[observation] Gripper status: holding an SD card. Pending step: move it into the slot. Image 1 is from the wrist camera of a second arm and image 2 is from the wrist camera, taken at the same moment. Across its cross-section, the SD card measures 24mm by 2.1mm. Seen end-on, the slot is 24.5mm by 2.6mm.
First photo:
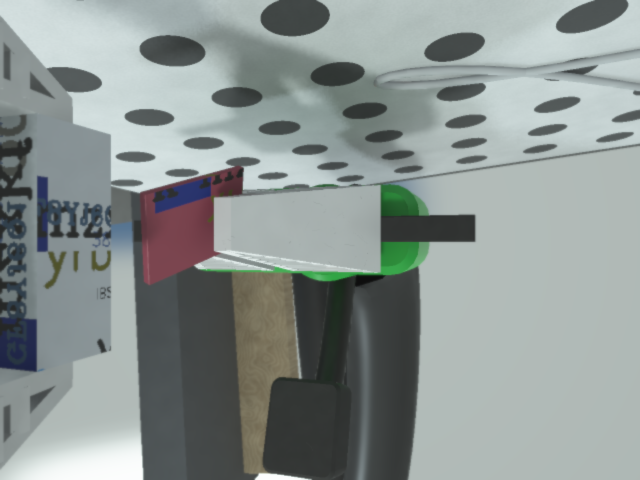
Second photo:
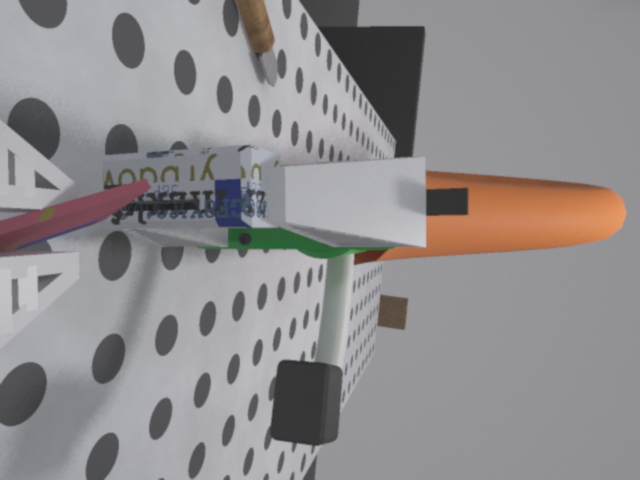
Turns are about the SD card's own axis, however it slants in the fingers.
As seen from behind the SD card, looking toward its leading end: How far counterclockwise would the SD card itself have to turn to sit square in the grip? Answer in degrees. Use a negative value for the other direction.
-16
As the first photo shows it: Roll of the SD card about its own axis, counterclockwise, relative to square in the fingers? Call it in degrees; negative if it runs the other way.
-16
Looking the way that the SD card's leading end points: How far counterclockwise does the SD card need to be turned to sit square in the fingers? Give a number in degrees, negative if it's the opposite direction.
-16
